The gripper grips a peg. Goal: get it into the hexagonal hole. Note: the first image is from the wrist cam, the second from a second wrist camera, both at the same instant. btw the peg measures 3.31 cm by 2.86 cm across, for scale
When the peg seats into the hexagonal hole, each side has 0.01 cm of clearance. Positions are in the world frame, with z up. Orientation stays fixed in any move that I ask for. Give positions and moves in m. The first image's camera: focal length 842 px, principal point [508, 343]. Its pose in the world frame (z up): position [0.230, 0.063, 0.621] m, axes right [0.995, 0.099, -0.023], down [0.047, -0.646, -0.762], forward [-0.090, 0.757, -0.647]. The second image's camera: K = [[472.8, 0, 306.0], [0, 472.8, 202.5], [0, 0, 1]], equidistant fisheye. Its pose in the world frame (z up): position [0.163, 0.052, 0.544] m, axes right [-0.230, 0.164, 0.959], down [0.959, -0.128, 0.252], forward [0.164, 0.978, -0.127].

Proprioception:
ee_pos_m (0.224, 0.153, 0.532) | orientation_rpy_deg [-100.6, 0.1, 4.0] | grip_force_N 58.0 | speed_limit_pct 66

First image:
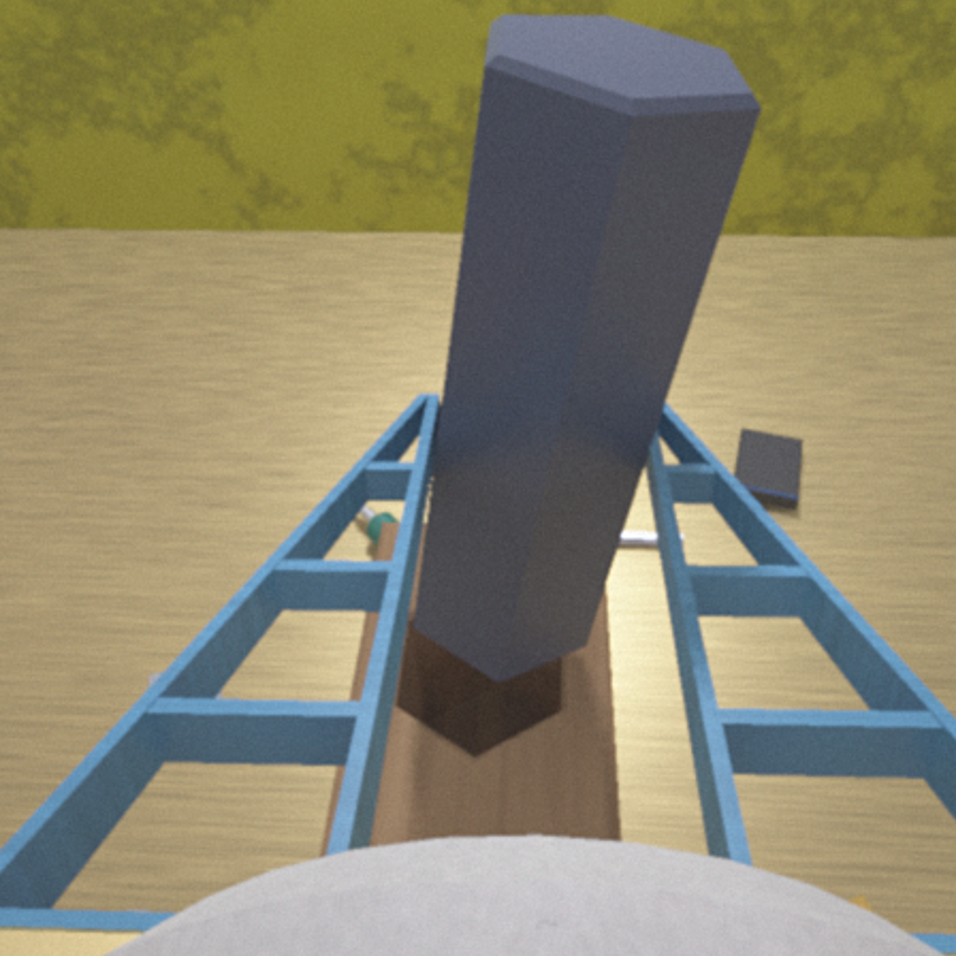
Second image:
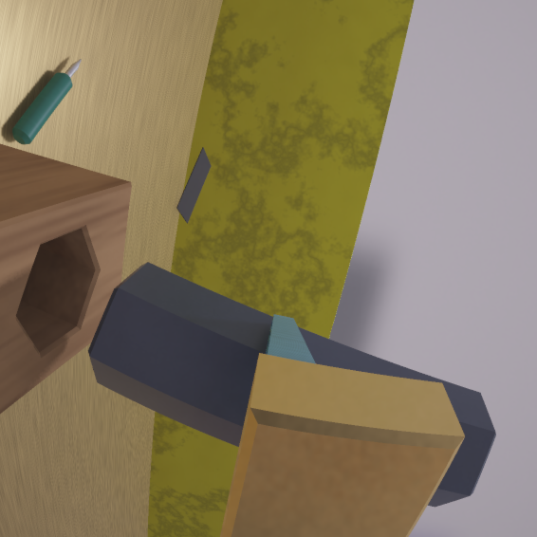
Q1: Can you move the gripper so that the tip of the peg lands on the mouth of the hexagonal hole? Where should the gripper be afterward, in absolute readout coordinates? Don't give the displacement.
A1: (0.220, 0.150, 0.517)

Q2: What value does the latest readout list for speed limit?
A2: 66%
